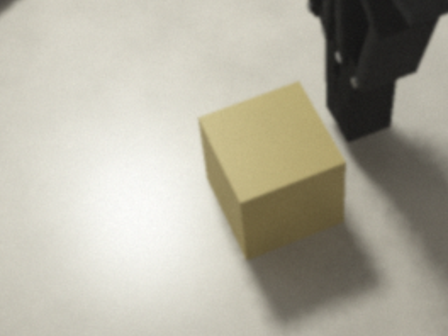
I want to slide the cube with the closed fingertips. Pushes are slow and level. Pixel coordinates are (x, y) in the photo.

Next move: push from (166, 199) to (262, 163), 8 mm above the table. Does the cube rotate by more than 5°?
Yes.
